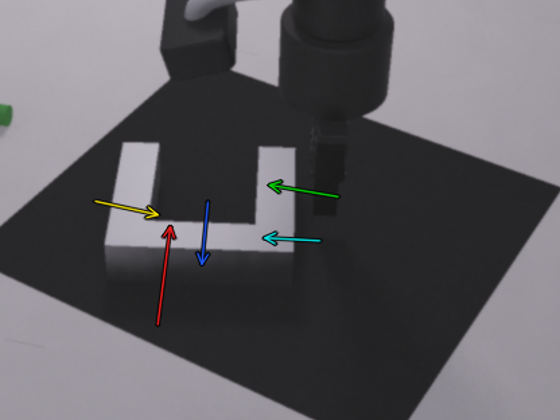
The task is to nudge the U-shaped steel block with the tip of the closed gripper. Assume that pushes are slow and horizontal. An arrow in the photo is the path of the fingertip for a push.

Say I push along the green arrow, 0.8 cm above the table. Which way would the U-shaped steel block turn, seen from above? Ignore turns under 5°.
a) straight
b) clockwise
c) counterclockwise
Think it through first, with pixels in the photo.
The push goes from (338, 196) to (269, 185).
In the photo, it goes mostly left.
The center of mass is at (203, 221). Projected to the push's height, it's at (203, 230).
The push's line passes above the center of mass.
Pushing left, above the center of mass, turns it counterclockwise.
Answer: c
